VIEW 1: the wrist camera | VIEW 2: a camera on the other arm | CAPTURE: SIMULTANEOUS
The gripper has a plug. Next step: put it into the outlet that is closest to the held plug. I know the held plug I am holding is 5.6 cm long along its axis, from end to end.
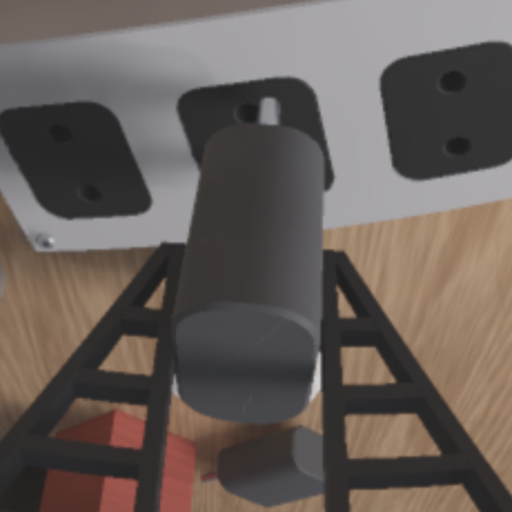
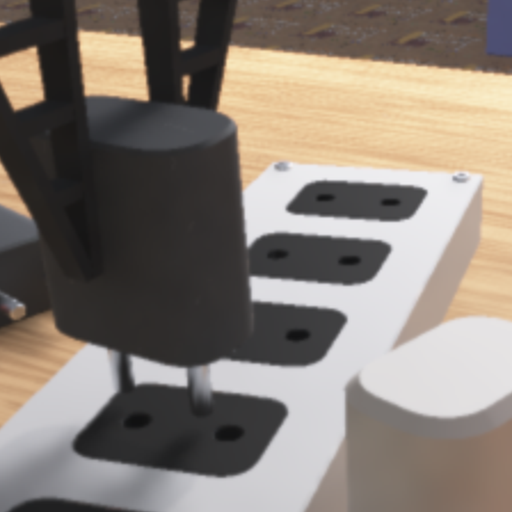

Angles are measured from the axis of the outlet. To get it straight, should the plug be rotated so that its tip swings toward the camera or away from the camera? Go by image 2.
Toward the camera

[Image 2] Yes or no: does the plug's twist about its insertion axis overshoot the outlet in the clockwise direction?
Yes

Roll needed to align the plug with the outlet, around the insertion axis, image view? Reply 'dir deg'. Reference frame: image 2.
ccw 14

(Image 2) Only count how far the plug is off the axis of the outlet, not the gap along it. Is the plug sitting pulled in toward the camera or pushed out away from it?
Pushed out away from the camera, 5.1 mm.

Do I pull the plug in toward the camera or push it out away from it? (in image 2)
Pull it in toward the camera, 5.1 mm.

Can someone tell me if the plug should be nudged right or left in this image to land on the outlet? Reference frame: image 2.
It should be nudged right.

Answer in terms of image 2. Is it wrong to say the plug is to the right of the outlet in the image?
Yes

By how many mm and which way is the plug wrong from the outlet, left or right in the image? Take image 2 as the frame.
3.1 mm left
